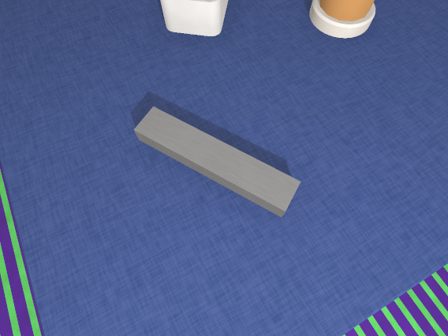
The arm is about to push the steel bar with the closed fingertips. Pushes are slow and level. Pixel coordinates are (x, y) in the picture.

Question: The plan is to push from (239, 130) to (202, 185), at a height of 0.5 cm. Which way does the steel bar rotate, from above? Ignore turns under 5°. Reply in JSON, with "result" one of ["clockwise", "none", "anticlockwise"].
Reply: {"result": "clockwise"}
